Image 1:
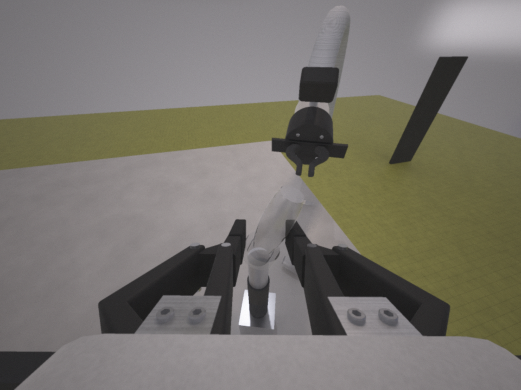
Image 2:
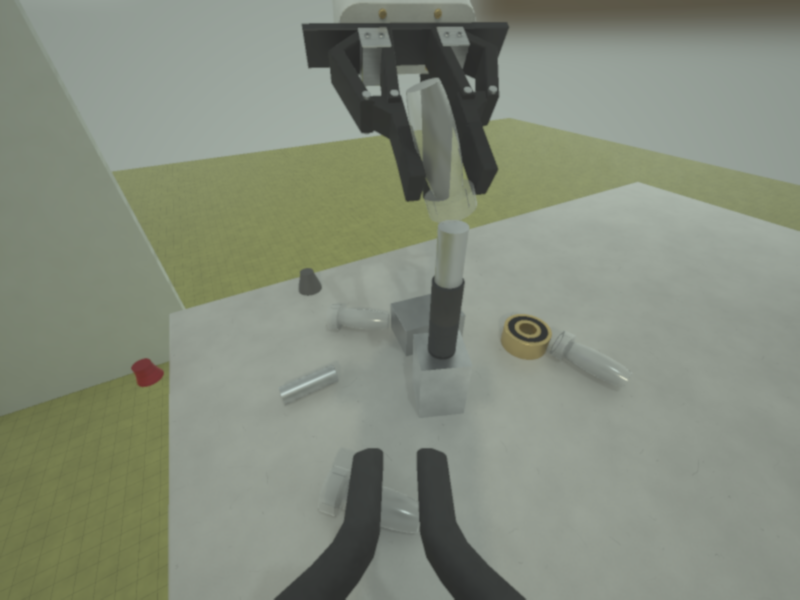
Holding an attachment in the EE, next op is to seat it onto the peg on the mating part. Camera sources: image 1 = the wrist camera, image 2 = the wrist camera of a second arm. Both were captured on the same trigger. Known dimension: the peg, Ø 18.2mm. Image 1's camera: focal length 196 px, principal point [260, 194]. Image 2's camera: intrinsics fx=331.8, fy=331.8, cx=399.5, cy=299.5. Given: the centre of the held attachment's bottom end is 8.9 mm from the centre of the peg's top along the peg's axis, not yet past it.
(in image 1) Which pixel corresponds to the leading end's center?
[258, 253]
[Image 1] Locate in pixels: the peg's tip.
[258, 256]
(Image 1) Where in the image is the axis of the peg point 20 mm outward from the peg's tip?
[258, 241]
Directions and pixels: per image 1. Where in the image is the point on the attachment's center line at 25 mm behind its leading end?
[269, 234]
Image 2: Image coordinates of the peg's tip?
[453, 226]
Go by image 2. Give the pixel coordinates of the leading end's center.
[452, 209]
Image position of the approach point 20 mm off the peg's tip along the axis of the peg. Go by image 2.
[456, 192]
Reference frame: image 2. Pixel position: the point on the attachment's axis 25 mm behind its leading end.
[442, 168]
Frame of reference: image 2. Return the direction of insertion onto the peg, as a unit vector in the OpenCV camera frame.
[0.01, 0.78, 0.62]
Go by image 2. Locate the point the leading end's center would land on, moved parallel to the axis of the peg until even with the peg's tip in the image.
[451, 223]
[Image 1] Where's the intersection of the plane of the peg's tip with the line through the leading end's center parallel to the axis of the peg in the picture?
[258, 260]
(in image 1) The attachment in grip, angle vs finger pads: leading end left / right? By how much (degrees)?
18° left
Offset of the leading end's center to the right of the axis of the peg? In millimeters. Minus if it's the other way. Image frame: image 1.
-0.1
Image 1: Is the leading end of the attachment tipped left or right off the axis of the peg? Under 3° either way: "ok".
Left
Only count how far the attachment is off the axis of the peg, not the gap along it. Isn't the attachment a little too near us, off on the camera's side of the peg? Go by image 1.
Yes
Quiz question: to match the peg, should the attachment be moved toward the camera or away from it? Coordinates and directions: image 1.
Away from it
